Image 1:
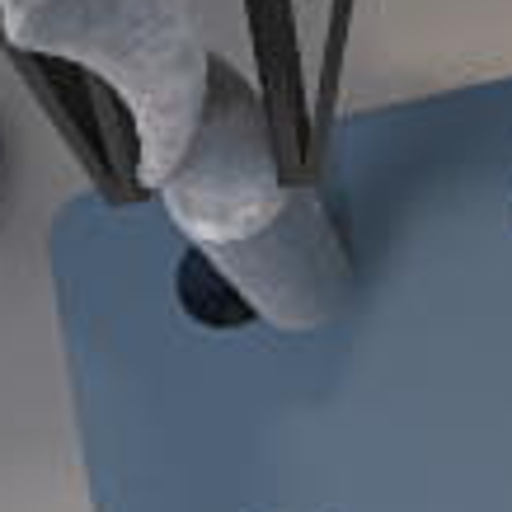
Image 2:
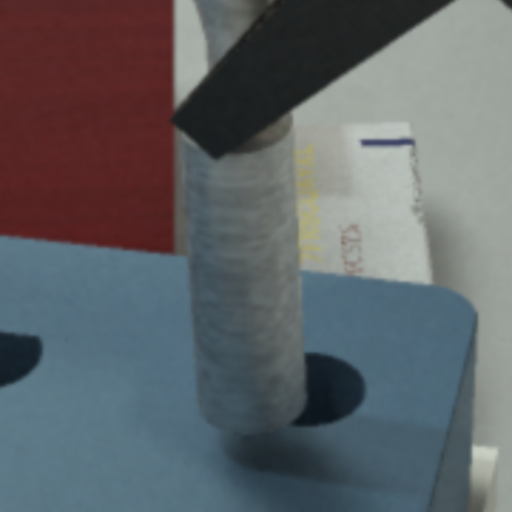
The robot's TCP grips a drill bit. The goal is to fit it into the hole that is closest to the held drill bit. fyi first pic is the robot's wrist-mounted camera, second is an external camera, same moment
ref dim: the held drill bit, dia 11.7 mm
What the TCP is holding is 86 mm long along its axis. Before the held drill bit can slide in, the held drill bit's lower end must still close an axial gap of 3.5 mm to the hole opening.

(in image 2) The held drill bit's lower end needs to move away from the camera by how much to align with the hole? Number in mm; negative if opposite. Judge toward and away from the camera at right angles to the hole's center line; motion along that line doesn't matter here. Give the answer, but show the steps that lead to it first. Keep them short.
Image 2: leading end at (252, 408), hole at (307, 389)
Image 1: leading end at (302, 282), hole at (229, 276)
Let g be the gap along the axis, d the offset away from image 2's camera, and s the offset to the right in image 2
s ≈ -5.9 mm
In image 2 it looks -2.0 mm out along the axis: 0.78 g + 0.62 d = -2.0
In image 1 it looks 5.8 mm across the axis (right is positive): -0.96 d + 0.27 s = 5.8
Solving: g = 3.6 mm, d = -7.7 mm
So: 7.7

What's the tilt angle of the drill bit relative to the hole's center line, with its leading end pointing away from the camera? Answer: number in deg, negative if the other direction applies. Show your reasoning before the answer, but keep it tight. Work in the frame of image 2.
Leading end at (252, 408)
30 mm back along its center line: (239, 180)
If it were straight, that would be at (254, 179)
The difference has a component of 0.2 px nearer to the camera
At about 5.68 px/mm, that's 0.2 / 5.68 = 0.0 mm
Its tail end leans asin(0.0 / 30) = 0° that way
So: 0

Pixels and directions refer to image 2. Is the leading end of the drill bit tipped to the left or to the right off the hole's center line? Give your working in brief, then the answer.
Leading end at (252, 408)
30 mm back along its center line: (239, 180)
If it were straight, that would be at (254, 179)
The difference has a component of 15.4 px to the left
At about 9.73 px/mm, that's 15.4 / 9.73 = 1.6 mm
Its tail end leans asin(1.6 / 30) = 3° that way, so its leading end points to the right
So: right
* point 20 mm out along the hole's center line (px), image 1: (182, 220)
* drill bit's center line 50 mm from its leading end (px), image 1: (191, 128)
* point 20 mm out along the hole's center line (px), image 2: (309, 240)
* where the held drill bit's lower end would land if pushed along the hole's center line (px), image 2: (252, 434)
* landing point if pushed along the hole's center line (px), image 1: (308, 291)

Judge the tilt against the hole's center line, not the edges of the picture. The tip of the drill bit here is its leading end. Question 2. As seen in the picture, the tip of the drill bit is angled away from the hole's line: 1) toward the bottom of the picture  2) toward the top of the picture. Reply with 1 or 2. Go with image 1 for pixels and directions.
2
